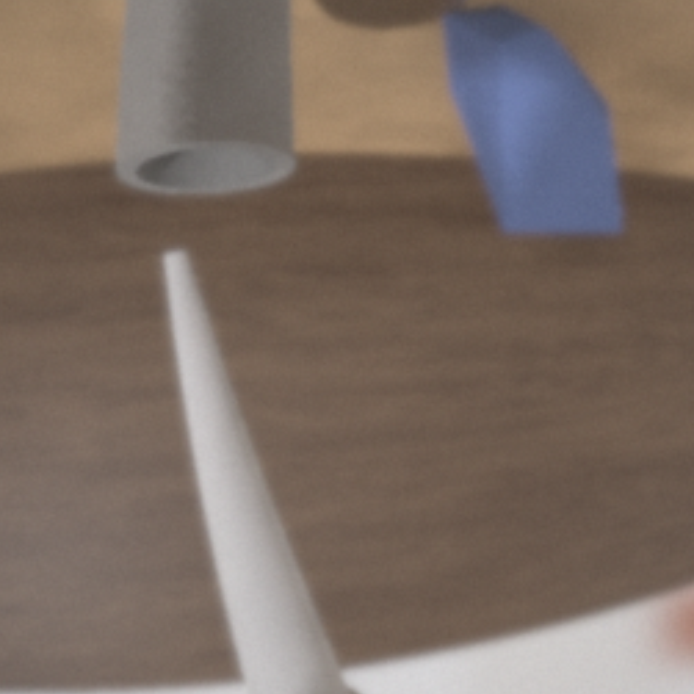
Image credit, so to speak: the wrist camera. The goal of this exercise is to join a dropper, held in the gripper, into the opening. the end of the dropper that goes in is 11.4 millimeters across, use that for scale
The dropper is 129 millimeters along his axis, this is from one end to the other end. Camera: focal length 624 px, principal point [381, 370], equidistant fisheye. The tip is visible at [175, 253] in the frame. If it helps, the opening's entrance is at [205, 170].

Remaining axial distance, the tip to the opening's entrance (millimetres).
8.4 mm
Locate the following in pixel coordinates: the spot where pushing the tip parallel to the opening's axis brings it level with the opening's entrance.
[174, 168]
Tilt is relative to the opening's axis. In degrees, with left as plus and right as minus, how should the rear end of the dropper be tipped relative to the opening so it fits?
+10°
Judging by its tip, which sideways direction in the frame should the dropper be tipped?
Right
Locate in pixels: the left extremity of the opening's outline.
[136, 173]
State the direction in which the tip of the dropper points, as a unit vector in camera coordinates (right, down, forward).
[-0.21, -0.97, -0.13]
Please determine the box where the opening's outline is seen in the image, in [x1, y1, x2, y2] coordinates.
[135, 147, 275, 189]
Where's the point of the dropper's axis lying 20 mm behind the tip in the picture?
[224, 456]
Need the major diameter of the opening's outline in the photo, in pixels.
140 px
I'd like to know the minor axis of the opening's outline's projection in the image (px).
41 px
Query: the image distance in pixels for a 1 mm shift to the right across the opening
10.0
